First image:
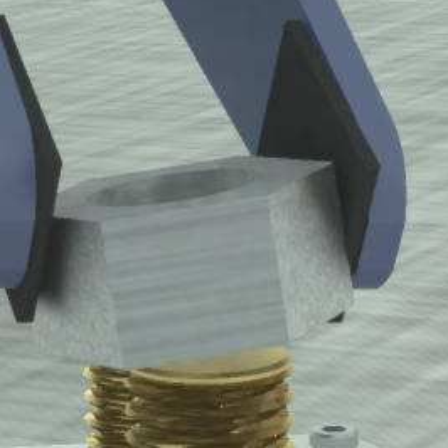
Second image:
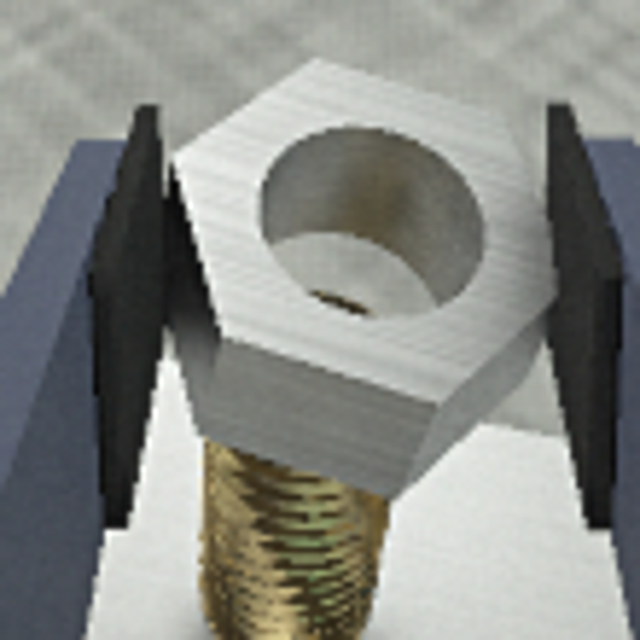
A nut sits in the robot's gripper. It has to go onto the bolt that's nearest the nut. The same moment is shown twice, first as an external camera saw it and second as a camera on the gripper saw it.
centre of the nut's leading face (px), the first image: (195, 330)
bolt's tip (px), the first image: (207, 354)
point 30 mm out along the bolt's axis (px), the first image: (199, 36)
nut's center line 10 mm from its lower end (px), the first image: (179, 225)
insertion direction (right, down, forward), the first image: [0.04, 0.99, 0.14]
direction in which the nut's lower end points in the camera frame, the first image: [0.16, 0.98, 0.10]
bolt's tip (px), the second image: (310, 368)
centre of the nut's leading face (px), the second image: (336, 322)
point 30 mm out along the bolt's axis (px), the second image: (340, 95)
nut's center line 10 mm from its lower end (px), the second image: (362, 247)
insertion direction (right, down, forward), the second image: [-0.06, 0.75, 0.66]
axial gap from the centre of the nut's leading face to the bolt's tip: 2.9 mm
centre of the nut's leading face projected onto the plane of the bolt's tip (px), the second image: (334, 345)
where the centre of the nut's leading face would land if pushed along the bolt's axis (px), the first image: (196, 361)

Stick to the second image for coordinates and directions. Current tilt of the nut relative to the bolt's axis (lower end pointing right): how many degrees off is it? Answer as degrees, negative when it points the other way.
-7

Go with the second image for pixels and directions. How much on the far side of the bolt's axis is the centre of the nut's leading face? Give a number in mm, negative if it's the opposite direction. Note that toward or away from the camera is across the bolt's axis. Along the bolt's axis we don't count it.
+2.4

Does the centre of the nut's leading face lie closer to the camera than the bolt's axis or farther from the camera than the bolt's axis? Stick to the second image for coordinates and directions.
farther

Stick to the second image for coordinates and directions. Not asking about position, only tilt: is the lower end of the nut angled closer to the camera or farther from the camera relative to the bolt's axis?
farther

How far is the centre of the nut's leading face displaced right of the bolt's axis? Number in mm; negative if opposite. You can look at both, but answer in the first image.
-1.1

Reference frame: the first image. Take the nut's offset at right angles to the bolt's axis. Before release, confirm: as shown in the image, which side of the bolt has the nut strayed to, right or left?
Left
